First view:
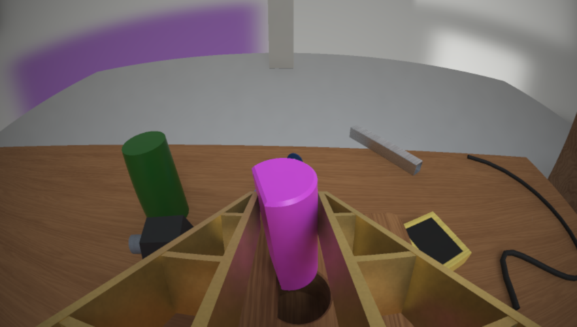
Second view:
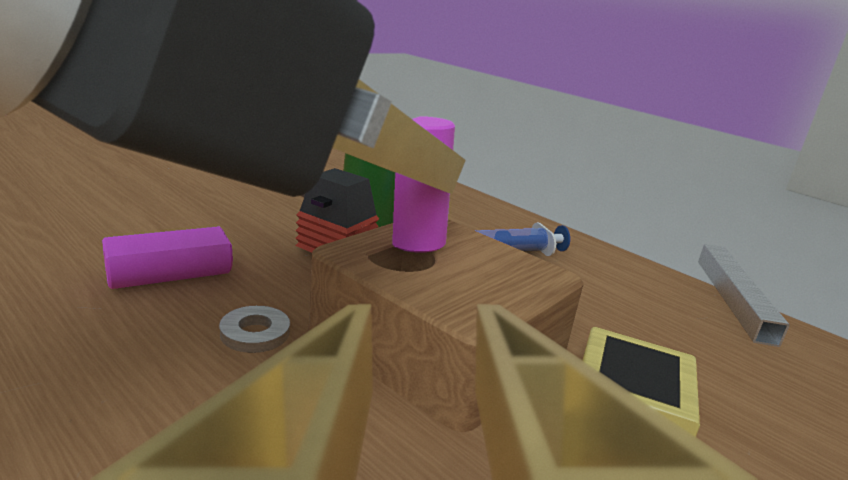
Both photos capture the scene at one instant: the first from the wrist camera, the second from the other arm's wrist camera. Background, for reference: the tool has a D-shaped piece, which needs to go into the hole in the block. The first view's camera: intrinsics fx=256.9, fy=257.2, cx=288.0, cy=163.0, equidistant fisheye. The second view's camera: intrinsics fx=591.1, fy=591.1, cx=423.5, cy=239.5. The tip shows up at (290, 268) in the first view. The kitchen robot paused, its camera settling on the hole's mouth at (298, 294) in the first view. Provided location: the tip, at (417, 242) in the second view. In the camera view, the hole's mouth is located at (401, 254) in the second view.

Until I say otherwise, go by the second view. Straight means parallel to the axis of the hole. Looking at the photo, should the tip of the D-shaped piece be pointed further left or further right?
It should be pointed further left.
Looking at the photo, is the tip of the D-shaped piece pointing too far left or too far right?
It's pointing too far right.
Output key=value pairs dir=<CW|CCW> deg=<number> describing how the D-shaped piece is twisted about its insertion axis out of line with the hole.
dir=CCW deg=17
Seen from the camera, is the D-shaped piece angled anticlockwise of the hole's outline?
Yes
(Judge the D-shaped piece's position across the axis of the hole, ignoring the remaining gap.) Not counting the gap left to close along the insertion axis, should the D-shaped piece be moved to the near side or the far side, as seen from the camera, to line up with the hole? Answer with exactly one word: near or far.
near
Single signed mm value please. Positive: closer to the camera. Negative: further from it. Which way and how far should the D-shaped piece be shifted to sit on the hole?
13.9
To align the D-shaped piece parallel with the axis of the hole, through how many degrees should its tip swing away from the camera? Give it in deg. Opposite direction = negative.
+3
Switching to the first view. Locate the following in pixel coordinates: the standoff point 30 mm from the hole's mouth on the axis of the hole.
(300, 260)
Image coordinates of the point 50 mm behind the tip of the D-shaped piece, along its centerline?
(280, 196)
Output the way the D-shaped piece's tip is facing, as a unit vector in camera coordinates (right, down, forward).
[0.08, 0.83, 0.56]
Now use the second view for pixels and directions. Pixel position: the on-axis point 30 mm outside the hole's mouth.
(408, 194)
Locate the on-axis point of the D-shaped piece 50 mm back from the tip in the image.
(423, 140)
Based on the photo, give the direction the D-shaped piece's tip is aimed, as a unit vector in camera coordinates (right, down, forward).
[-0.06, 0.93, 0.36]
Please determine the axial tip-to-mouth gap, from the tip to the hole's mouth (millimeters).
0.9 mm
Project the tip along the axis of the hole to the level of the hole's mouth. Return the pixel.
(417, 244)
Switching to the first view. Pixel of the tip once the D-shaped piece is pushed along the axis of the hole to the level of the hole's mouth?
(290, 269)
